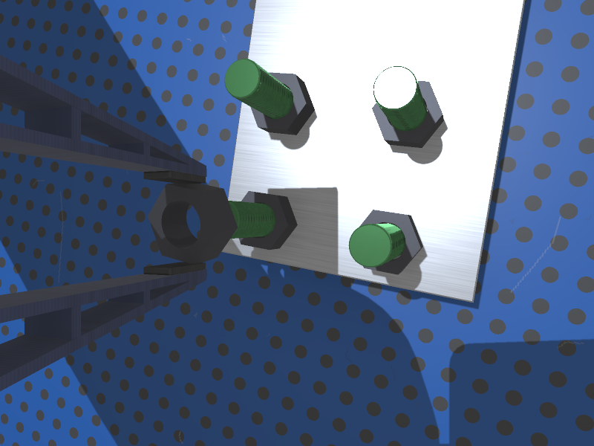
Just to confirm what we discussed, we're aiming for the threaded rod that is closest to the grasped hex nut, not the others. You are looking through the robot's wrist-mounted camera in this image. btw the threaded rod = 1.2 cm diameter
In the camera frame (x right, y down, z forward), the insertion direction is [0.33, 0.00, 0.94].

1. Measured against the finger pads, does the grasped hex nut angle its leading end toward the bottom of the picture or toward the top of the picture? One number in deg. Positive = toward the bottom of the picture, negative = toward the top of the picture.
-8
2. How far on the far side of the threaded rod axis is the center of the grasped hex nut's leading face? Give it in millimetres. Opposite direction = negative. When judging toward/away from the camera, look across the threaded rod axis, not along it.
-0.2
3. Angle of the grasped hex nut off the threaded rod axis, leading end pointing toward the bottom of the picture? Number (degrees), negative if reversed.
-8
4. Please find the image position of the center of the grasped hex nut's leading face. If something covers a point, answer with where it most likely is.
(204, 219)
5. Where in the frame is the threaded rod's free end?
(221, 219)
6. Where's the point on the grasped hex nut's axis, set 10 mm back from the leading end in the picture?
(181, 224)
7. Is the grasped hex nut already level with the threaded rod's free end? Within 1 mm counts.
No
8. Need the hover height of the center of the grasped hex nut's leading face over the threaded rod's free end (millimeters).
9.9 mm
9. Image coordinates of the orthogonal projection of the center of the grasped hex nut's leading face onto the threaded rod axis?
(204, 219)
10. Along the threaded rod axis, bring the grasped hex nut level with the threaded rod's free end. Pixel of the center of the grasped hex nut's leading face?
(222, 219)
